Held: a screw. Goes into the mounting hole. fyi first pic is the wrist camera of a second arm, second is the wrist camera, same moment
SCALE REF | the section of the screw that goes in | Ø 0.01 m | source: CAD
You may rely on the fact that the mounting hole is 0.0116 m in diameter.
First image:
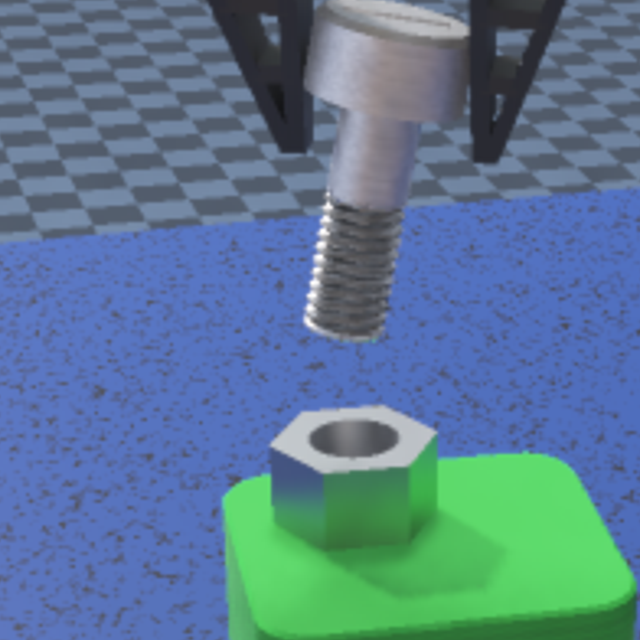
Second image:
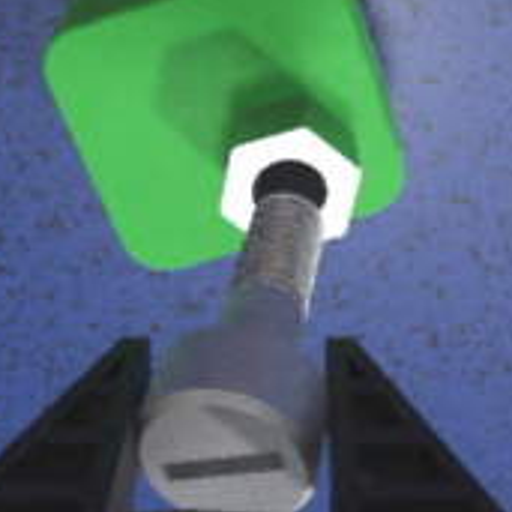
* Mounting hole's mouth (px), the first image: (354, 438)
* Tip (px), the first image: (343, 329)
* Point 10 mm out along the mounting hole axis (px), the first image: (352, 366)
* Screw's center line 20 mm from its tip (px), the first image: (371, 171)
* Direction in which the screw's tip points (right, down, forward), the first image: [-0.22, 0.92, 0.34]
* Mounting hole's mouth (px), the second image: (289, 192)
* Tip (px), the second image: (288, 221)
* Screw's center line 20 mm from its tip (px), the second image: (258, 332)
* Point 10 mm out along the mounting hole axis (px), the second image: (289, 230)
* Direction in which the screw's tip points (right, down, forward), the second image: [0.17, -0.47, 0.87]
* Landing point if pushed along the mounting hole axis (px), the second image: (289, 153)
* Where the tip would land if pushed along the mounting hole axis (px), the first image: (346, 460)
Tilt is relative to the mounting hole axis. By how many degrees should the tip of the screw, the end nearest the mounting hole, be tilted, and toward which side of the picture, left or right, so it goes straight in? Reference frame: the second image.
9.6° to the left
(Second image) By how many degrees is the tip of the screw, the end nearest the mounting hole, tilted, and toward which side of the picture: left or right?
9.6° to the right
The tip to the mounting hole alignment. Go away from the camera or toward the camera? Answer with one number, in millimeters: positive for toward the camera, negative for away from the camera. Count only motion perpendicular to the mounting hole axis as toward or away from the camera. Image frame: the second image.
-6.4
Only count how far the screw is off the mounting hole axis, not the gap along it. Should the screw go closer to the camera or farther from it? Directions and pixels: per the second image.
Farther
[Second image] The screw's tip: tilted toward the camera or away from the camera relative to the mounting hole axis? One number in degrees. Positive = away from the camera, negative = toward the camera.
-5.8
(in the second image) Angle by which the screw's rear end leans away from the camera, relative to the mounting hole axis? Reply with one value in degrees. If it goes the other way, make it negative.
5.8
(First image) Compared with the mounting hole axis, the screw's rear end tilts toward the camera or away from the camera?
Away
